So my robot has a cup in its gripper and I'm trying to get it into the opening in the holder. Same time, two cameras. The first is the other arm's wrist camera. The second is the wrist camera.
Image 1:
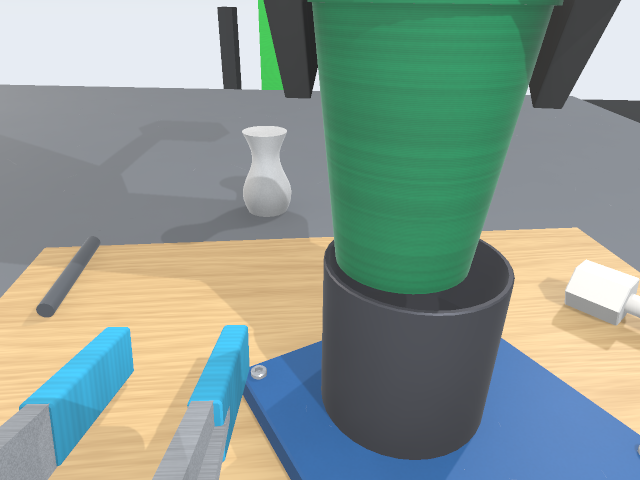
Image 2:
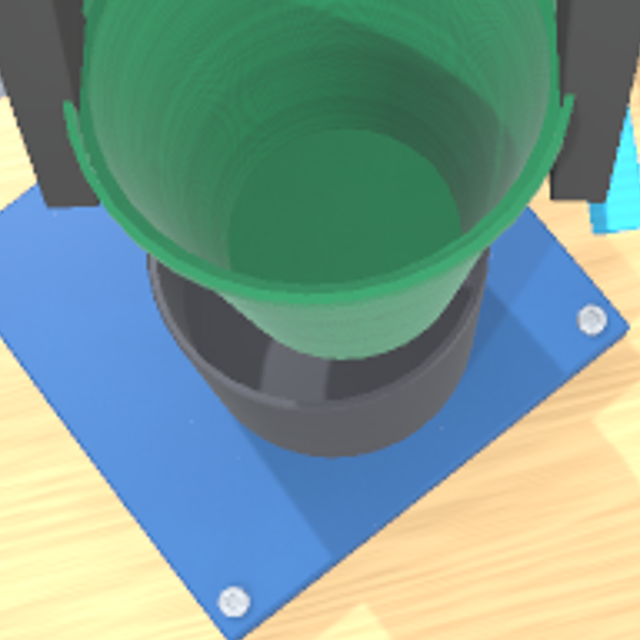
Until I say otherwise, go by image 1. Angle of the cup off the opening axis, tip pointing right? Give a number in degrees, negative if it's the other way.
0
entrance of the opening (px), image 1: (416, 259)
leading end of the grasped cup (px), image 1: (401, 257)
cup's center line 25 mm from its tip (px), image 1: (410, 172)
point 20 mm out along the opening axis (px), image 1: (424, 192)
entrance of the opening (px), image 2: (316, 240)
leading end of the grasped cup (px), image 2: (344, 239)
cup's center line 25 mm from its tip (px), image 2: (336, 183)
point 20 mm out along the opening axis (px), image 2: (306, 197)
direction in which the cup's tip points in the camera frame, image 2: [0.03, 0.14, 0.99]
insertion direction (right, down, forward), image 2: [0.03, 0.14, 0.99]
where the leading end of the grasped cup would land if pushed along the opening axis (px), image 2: (344, 239)
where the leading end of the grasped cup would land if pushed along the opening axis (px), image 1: (401, 258)
